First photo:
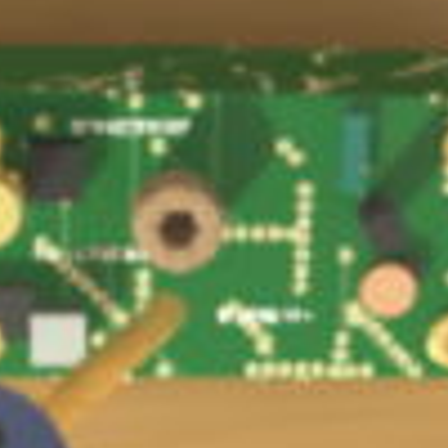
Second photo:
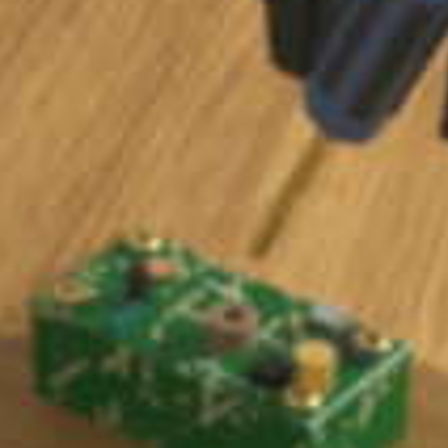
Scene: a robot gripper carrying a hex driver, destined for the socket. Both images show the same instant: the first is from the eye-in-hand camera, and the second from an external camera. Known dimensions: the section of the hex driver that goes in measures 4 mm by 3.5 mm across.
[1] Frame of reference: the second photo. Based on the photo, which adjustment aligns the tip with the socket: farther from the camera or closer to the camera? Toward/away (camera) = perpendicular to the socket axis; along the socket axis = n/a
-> closer

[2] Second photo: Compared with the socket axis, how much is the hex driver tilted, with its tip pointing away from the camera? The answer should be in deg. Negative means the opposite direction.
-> 16

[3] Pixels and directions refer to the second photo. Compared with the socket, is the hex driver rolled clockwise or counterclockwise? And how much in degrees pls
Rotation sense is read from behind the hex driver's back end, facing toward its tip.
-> Can't tell exactly from this view: probably between 5° clockwise and 25° counterclockwise. A closer look or another angle would help.

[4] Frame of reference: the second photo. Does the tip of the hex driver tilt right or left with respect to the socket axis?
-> left
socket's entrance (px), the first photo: (179, 229)
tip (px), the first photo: (170, 309)
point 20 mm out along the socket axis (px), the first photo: (196, 294)
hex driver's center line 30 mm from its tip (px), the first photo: (45, 418)
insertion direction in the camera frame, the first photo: [0.00, -0.46, 0.89]
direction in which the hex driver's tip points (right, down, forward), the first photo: [0.44, -0.42, 0.79]
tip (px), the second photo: (255, 253)
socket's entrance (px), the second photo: (231, 314)
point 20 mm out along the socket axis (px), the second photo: (232, 222)
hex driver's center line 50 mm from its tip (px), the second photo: (363, 74)
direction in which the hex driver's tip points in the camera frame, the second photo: [-0.40, 0.41, 0.82]
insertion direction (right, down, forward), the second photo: [-0.04, 0.68, 0.73]
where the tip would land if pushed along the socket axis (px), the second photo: (254, 306)
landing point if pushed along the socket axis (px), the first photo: (162, 270)

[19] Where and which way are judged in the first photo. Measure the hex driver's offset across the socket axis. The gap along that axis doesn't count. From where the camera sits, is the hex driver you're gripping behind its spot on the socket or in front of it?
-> Behind

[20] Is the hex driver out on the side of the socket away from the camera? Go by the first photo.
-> Yes

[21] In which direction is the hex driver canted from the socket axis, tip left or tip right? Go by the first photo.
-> right

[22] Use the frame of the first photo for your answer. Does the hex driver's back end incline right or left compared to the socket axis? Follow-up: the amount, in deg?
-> left, 26°
